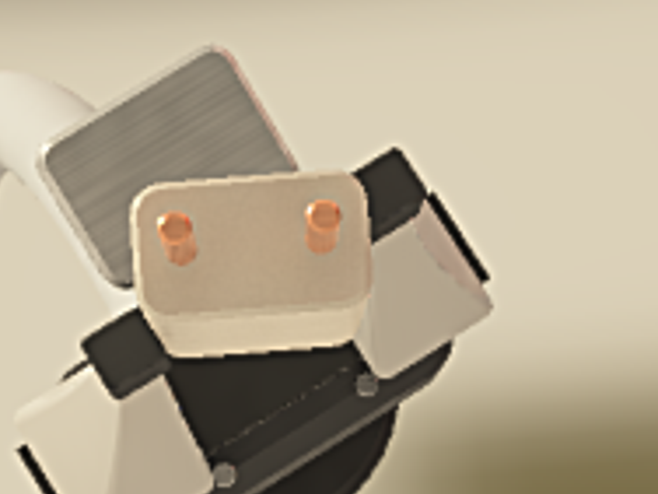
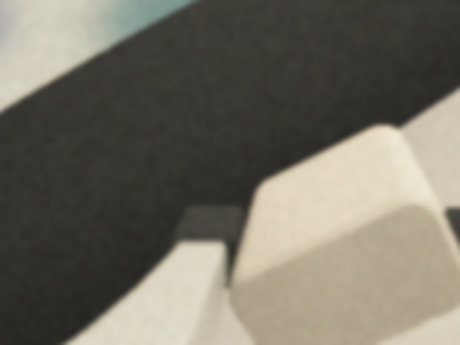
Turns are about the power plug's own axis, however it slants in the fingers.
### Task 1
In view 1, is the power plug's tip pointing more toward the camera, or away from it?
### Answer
Toward
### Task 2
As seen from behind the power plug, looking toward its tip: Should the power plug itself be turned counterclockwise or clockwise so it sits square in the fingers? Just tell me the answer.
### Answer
Clockwise
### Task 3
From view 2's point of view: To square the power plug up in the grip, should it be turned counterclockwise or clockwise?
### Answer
Clockwise
